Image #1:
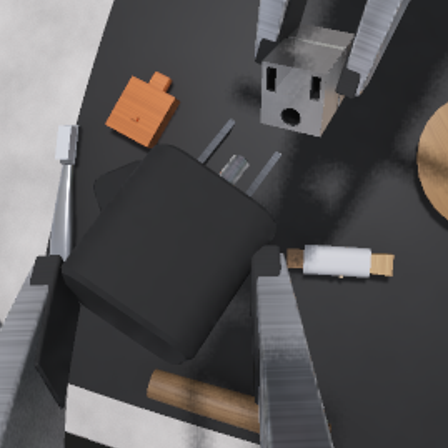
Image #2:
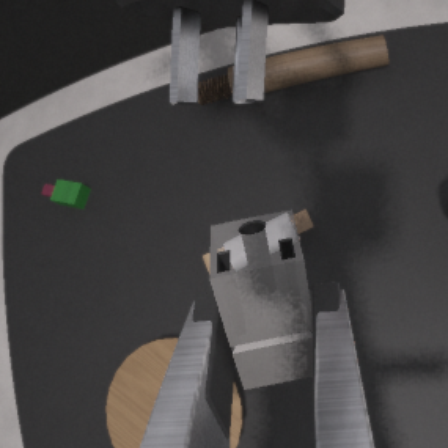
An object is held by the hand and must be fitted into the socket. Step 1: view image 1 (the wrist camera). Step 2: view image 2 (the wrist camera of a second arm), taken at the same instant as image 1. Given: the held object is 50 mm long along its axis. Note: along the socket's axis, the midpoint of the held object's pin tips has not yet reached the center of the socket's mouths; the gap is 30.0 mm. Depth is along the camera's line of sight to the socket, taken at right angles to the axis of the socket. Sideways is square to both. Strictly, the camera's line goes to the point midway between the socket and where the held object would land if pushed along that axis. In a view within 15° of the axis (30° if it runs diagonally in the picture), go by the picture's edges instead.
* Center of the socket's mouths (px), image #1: (292, 99)
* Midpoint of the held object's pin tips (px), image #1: (247, 150)
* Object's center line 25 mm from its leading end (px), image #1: (188, 230)
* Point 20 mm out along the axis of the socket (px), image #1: (265, 135)
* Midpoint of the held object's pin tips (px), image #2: (230, 103)
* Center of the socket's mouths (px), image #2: (253, 241)
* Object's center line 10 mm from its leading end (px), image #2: (233, 47)
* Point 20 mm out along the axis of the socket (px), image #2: (235, 151)
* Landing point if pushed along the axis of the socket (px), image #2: (257, 244)
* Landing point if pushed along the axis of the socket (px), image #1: (289, 94)
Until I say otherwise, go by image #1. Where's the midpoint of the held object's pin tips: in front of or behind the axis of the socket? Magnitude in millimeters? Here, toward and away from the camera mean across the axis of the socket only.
1 mm in front
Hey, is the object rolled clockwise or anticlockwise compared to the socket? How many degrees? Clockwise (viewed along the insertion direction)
26.2 degrees clockwise
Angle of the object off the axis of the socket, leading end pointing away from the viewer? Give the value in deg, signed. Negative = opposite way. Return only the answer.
-20.8
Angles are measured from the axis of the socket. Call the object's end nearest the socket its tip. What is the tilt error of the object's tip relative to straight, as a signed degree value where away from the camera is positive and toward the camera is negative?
-20.8°
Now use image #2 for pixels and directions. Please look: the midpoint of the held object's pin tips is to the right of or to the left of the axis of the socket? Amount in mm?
1 mm right
